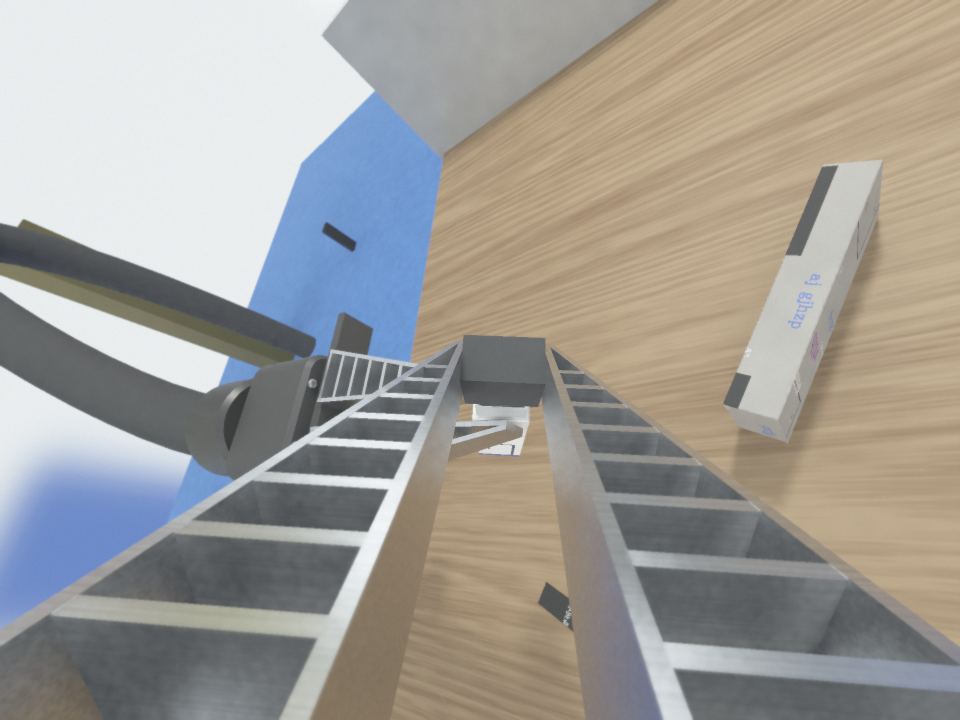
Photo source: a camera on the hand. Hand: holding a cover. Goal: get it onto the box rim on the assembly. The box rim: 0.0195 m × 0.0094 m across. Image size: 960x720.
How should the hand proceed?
It's lined up and straight, so guide it straight on.
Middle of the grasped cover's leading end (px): (502, 385)
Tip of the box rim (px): (501, 396)
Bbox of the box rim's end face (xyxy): [475, 383, 528, 409]
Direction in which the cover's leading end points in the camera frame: [0.04, 0.40, 0.92]
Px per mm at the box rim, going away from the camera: 2.5
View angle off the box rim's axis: 18°
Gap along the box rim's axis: 12.0 mm
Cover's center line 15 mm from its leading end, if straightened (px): (502, 368)
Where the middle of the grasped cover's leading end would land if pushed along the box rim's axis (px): (501, 396)
